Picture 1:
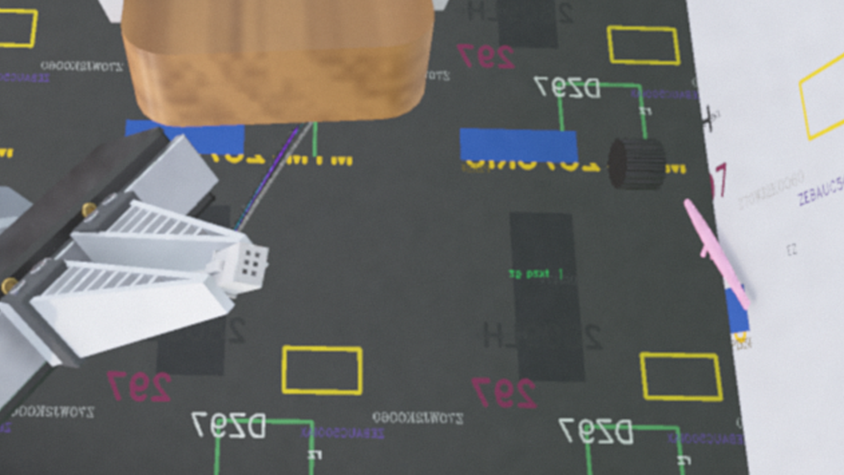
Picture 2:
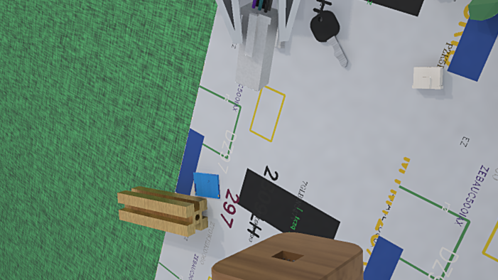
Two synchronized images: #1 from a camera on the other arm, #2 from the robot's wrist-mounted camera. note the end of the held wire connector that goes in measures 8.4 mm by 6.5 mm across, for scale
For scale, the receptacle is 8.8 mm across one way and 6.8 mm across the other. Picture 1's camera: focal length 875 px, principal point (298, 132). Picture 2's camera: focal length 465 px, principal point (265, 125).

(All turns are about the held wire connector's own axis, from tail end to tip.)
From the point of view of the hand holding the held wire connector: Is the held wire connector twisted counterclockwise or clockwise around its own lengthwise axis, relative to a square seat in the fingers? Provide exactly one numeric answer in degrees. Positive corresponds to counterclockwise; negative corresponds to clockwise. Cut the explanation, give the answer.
-32
